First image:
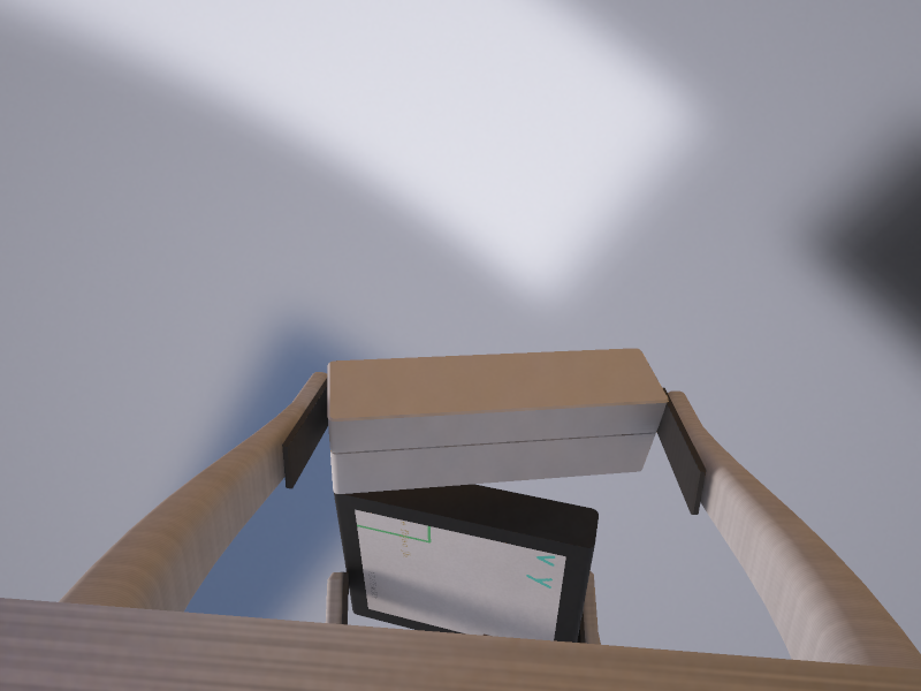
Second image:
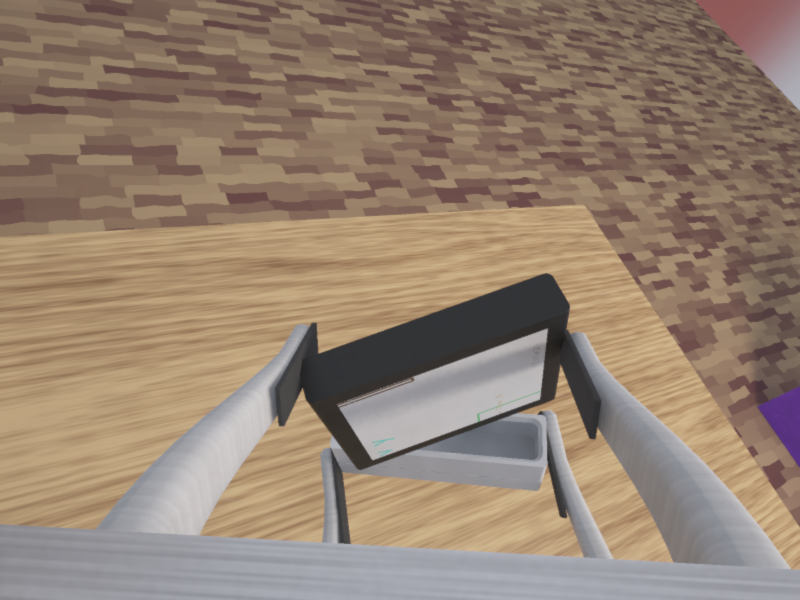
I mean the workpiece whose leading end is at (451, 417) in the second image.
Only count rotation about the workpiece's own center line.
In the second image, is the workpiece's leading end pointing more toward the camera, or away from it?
away

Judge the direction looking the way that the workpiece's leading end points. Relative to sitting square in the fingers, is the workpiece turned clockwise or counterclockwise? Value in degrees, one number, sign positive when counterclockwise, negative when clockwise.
+21.0

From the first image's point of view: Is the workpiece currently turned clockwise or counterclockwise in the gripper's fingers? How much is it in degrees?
21.0 degrees clockwise
